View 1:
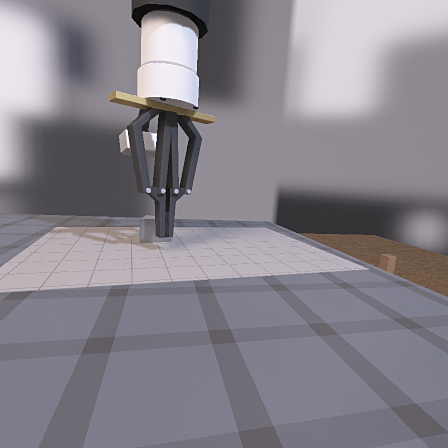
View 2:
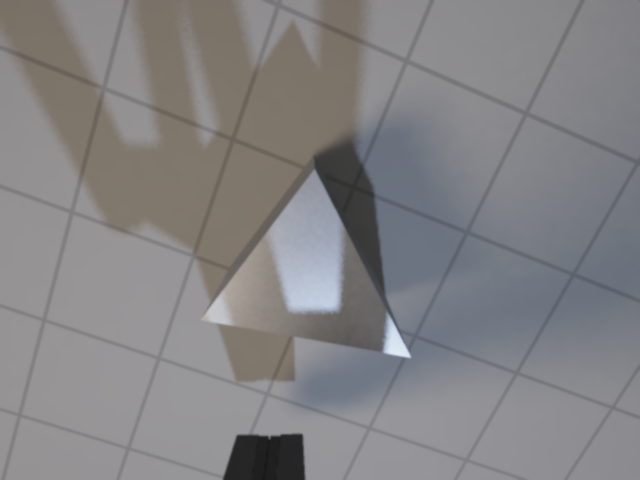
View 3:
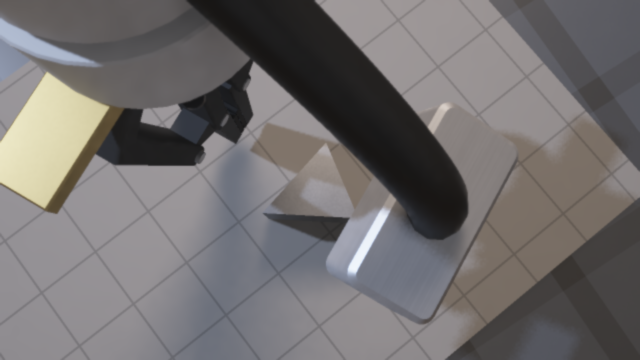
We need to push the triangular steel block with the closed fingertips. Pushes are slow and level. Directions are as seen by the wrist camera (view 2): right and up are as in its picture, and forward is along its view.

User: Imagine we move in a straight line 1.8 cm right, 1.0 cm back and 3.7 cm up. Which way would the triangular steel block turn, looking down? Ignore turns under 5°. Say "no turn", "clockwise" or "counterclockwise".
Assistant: counterclockwise
